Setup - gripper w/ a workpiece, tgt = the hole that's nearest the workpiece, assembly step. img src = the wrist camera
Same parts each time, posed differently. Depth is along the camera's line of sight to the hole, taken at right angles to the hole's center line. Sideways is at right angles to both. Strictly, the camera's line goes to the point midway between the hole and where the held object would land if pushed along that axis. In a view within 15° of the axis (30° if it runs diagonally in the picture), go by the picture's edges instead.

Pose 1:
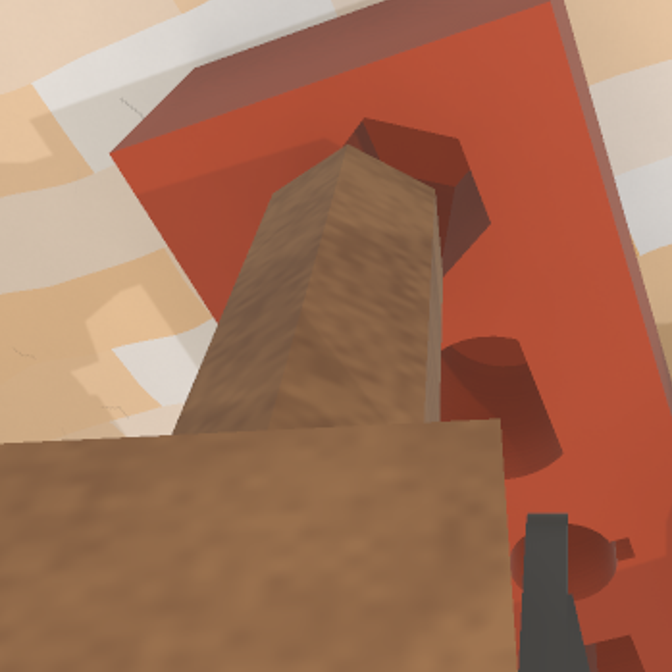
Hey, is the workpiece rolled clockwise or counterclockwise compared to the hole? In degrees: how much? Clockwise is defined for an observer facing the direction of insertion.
Clockwise, 18 degrees
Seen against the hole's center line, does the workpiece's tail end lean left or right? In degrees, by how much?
Right, 3 degrees
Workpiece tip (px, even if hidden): [361, 232]
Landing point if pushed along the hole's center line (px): [367, 217]

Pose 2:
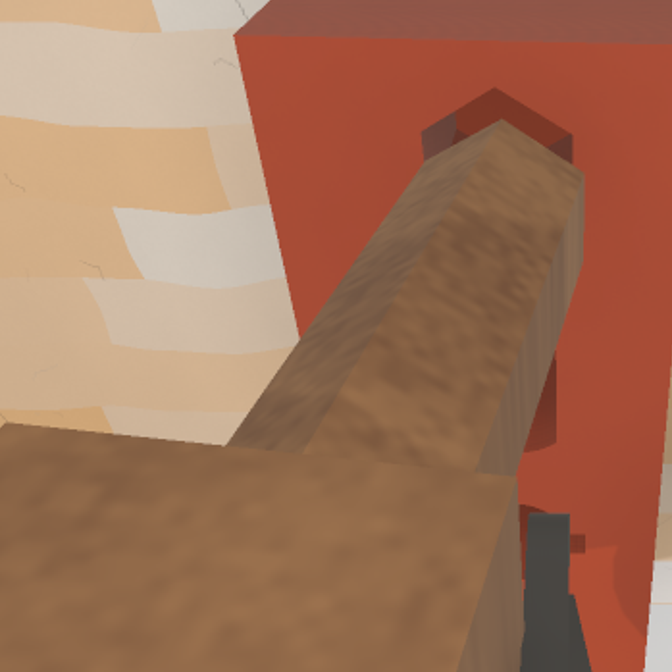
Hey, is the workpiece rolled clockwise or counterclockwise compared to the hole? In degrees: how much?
0 degrees
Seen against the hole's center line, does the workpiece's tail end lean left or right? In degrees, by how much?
Left, 8 degrees
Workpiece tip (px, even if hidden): [508, 208]
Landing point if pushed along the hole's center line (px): [514, 170]
